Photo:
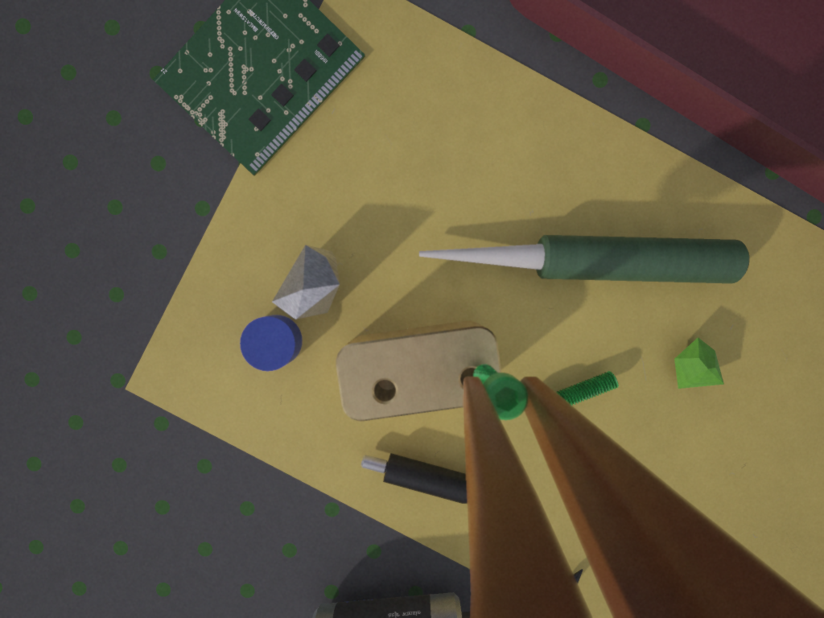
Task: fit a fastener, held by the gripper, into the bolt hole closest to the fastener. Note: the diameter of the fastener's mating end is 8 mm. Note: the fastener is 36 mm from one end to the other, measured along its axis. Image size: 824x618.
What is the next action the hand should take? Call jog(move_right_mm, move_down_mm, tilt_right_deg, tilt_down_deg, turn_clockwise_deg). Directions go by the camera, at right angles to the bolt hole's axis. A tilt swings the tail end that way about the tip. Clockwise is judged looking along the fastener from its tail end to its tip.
jog(-3.8, 2.7, -1, 0, 0)

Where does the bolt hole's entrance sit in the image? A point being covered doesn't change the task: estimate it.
[471, 379]

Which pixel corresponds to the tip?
[484, 374]

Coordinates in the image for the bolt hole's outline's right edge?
[482, 379]

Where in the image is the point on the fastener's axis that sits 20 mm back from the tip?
[495, 386]

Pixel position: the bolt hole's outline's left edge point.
[460, 379]

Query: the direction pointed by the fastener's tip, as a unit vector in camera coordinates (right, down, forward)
[-0.02, -0.04, 1.00]

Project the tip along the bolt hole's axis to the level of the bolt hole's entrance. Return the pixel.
[481, 372]

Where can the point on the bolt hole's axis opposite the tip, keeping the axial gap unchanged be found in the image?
[473, 381]

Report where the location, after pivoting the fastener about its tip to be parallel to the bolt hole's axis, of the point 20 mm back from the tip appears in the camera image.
[494, 386]
